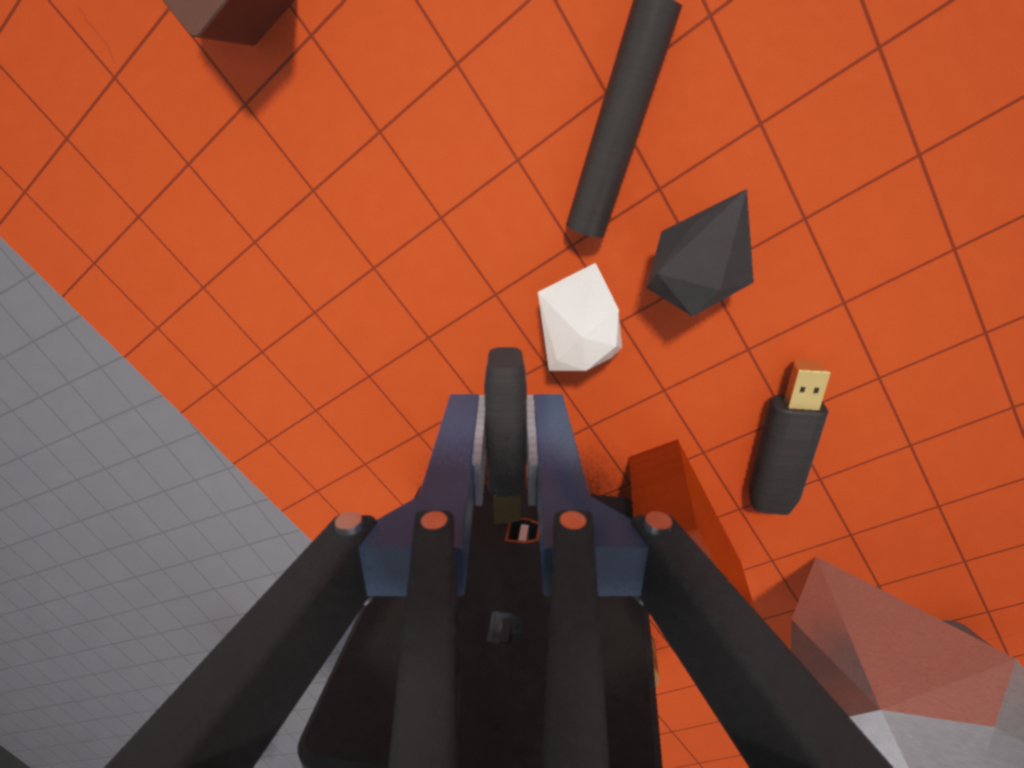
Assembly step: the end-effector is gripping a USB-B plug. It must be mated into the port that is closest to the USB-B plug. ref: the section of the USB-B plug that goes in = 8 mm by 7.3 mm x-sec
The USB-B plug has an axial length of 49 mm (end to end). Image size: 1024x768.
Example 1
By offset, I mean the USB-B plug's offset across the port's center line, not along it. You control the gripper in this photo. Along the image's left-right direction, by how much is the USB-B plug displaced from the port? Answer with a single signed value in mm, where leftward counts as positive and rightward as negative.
+4.7 mm

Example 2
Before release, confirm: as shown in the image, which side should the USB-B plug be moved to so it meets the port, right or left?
Right

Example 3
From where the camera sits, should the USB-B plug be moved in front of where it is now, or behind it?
behind

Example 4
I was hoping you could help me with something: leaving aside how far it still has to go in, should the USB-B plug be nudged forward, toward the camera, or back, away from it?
back

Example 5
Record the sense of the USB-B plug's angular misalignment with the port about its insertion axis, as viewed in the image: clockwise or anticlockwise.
anticlockwise

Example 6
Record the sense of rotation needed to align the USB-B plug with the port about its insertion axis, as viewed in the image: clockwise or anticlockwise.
clockwise
